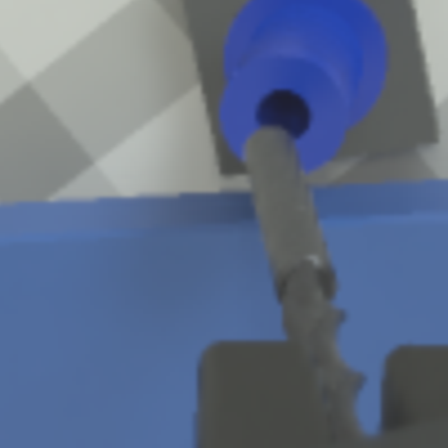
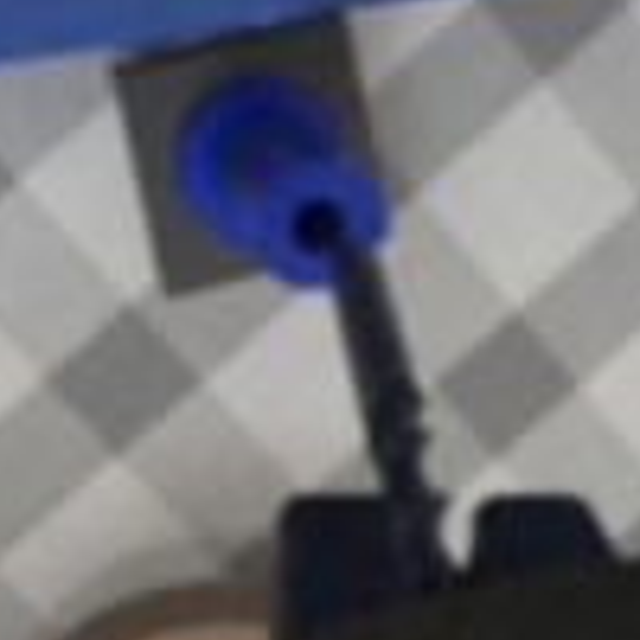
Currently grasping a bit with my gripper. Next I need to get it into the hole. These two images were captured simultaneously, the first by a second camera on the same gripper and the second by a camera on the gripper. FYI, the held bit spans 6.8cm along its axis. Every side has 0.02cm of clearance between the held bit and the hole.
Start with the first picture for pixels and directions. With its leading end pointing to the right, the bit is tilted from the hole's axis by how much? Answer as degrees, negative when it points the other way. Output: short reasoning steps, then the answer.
Leading end at x=269, y=150
50 mm back along its center line: x=337, y=404
If it were straight, that would be at x=177, y=391
The difference has a component of 154.9 px to the right
At about 17.25 px/mm, that's 154.9 / 17.25 = 9.0 mm
Its rear end leans asin(9.0 / 50) = 10° that way, so its leading end points to the left
Final answer: -10
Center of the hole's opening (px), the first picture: x=283, y=116
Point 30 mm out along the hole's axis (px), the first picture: x=238, y=231
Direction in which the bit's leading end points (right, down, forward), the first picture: [0.03, -0.24, 0.97]
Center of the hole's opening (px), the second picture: x=318, y=226
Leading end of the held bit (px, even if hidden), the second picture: x=353, y=265
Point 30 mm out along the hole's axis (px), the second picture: x=432, y=352
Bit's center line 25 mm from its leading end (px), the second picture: x=383, y=378
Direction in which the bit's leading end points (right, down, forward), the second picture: [0.03, -0.24, 0.97]
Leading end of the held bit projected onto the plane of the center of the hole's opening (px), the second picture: x=318, y=226
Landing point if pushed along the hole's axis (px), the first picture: x=283, y=115
